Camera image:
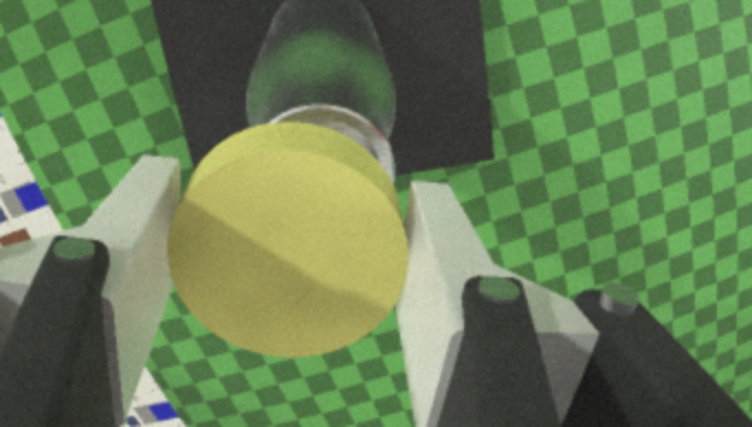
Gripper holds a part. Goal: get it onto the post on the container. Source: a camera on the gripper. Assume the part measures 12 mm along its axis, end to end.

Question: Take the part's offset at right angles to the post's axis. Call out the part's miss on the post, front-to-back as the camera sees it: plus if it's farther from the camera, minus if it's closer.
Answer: -5 mm
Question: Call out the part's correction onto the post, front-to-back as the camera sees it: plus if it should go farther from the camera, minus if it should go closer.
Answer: +5 mm
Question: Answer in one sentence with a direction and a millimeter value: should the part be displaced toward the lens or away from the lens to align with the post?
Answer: It should be displaced 5 mm away from the lens.
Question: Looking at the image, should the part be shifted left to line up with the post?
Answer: No
